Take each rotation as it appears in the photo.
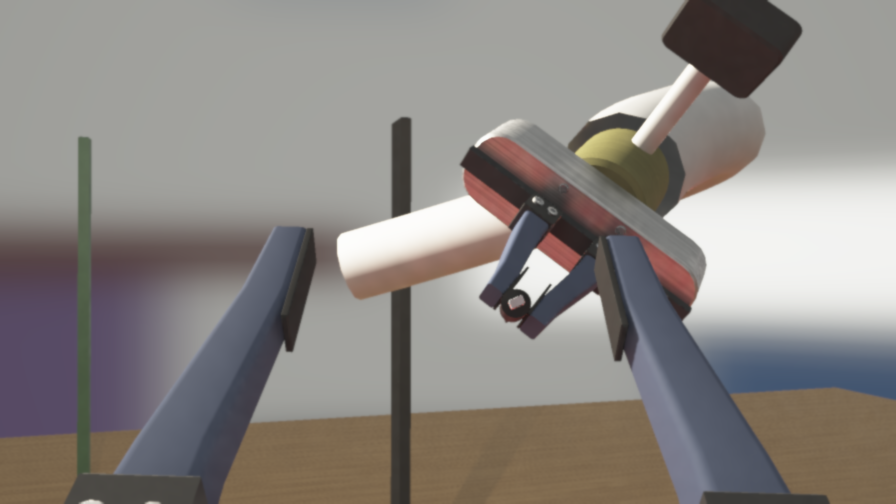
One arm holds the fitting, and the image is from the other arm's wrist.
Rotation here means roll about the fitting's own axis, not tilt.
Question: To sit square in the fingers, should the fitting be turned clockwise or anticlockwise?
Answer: Anticlockwise
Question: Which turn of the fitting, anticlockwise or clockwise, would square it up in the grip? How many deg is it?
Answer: Anticlockwise, 29 degrees
